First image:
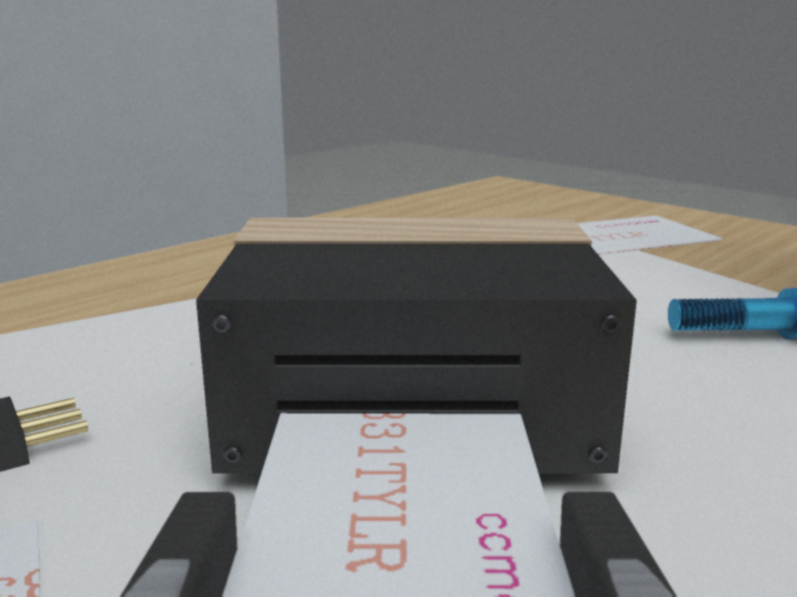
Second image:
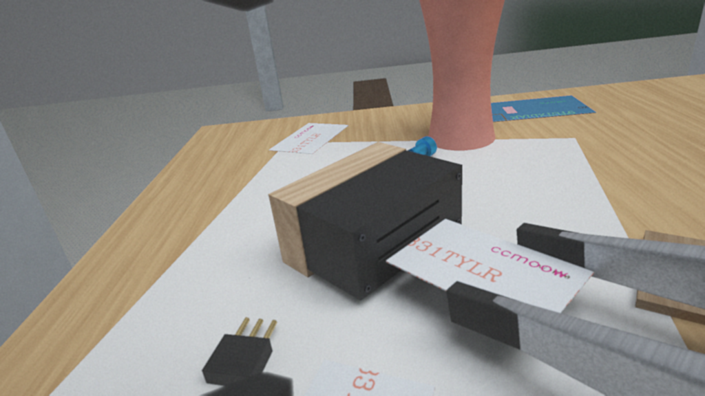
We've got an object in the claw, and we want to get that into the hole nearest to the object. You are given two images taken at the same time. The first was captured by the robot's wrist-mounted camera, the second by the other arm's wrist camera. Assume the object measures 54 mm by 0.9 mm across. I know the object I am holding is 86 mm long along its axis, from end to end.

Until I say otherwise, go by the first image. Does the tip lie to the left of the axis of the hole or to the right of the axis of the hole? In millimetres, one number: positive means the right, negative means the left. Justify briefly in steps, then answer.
Tip at (400, 415), hole at (397, 406)
Gap along the axis ≈ 4.2 mm
Pushed straight in, it lands at (400, 406)
Its miss has a component of 2.9 px to the right
Scale that way ≈ 4.33 px/mm
Offset = 2.9 / 4.33 = 0.7 mm
Answer: 0.7

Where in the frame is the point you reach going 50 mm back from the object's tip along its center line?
(399, 558)

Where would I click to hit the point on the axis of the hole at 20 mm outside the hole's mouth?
(397, 451)

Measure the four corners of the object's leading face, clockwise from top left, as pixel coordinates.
(287, 413), (514, 414), (513, 417), (287, 416)

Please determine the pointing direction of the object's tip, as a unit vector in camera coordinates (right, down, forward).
[0.01, -0.33, 0.94]

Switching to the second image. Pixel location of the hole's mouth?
(410, 237)

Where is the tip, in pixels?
(417, 239)

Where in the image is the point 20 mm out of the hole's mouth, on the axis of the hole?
(439, 248)

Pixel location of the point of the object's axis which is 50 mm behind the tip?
(496, 271)

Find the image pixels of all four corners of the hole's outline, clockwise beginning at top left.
(378, 257), (439, 215), (439, 218), (378, 261)

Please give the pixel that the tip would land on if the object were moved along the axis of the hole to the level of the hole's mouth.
(411, 236)

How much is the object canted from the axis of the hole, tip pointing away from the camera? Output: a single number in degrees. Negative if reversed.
1

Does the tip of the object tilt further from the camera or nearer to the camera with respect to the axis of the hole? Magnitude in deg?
further, 1°

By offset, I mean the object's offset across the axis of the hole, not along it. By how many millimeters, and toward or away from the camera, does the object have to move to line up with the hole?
0.6 mm toward the camera.
